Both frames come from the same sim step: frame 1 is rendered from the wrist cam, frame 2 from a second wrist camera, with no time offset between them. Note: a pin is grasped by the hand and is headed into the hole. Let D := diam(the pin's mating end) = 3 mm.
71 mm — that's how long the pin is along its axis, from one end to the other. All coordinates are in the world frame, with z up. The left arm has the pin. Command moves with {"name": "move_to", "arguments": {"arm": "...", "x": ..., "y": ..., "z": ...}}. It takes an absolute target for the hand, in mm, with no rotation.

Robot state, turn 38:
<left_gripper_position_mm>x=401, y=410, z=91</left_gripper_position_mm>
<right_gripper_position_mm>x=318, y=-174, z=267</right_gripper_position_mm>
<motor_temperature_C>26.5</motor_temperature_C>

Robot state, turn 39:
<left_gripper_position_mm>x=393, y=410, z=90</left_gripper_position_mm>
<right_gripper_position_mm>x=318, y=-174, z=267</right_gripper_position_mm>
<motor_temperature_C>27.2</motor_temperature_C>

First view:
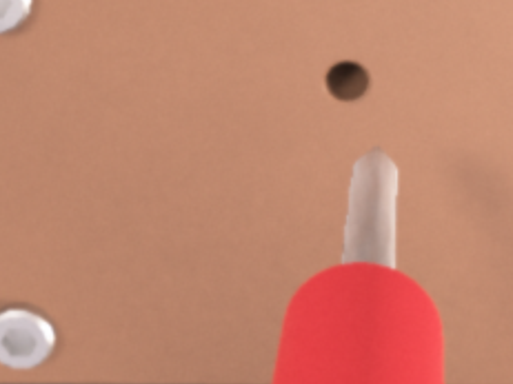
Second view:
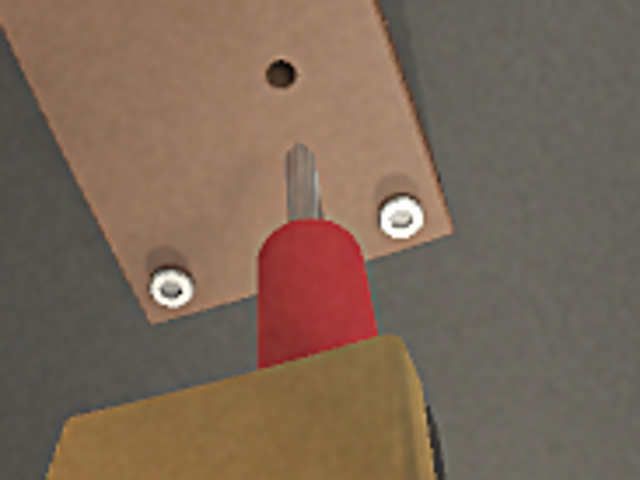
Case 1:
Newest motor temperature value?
27.2 C
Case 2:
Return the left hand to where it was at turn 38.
{"name": "move_to", "arguments": {"arm": "left", "x": 401, "y": 410, "z": 91}}
